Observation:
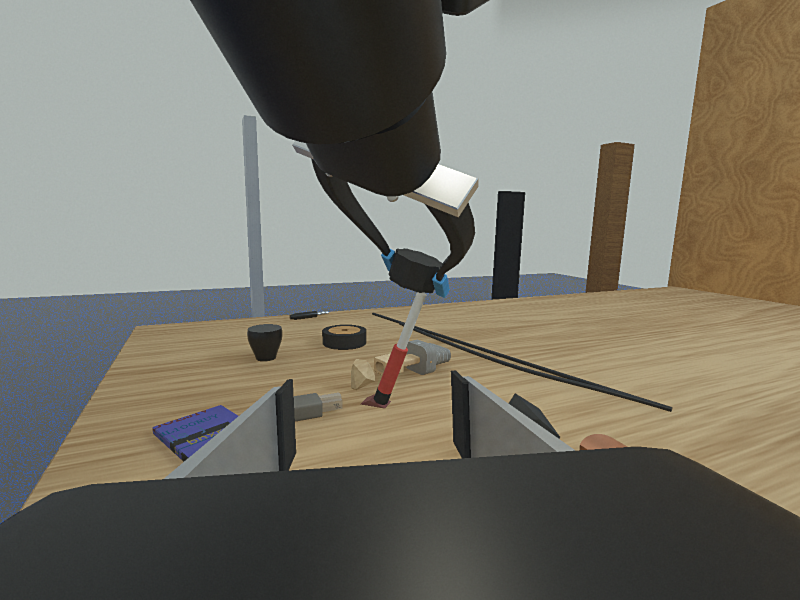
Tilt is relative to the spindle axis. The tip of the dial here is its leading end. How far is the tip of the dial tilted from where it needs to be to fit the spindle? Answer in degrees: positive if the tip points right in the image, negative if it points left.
+2.0°

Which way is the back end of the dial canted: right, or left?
It's canted left.

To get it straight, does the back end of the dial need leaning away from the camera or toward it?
Away from the camera

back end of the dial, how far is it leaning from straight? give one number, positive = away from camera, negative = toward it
-3.1°

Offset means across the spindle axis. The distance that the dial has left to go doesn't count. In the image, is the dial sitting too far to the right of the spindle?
No

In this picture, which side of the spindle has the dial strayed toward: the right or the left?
It has strayed toward the left.

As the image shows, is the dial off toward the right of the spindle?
No
